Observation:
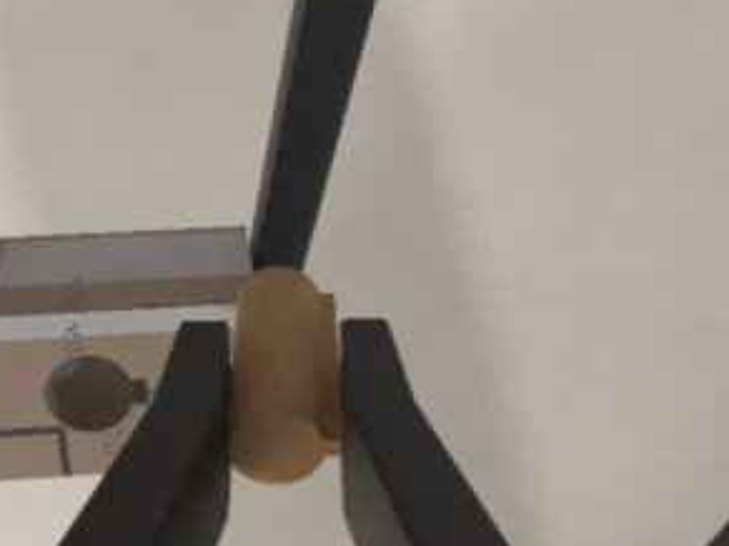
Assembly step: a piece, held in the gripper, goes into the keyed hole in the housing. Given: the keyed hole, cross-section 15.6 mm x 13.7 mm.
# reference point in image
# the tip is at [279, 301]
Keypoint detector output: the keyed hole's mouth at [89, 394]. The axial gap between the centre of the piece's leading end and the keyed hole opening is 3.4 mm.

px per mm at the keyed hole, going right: 6.6
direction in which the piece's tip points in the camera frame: [-0.03, -0.55, 0.83]
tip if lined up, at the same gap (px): [87, 405]
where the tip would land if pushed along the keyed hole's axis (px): [277, 291]
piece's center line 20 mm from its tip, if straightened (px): [291, 365]

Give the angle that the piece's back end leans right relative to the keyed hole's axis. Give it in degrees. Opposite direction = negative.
-5

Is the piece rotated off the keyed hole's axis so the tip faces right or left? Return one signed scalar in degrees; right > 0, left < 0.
5

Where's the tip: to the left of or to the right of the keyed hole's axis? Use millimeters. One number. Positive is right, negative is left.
28

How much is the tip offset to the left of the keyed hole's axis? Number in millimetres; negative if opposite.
-28

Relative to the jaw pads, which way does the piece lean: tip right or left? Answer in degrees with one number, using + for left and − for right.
0

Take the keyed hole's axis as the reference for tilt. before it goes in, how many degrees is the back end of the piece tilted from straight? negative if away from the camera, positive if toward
-8°

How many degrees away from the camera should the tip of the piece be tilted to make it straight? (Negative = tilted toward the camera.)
8°

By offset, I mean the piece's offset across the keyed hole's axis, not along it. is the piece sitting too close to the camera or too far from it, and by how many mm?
too close to the camera, 18 mm

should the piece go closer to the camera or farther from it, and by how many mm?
farther from the camera, 18 mm
